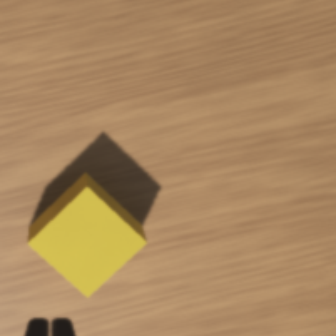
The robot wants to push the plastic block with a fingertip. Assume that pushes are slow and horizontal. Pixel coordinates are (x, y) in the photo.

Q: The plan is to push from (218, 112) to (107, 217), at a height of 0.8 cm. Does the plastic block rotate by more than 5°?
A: No
